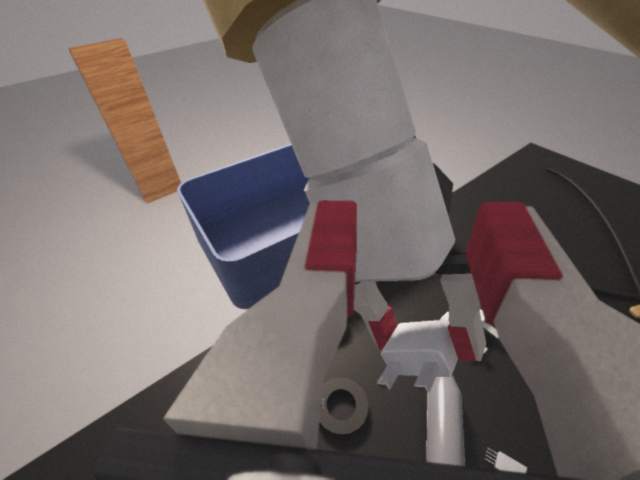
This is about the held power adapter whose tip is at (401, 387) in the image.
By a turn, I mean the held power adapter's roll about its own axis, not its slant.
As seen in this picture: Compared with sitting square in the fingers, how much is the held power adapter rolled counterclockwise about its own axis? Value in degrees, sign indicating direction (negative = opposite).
8.6

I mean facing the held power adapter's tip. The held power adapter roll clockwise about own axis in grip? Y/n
no

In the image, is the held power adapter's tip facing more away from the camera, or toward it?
toward
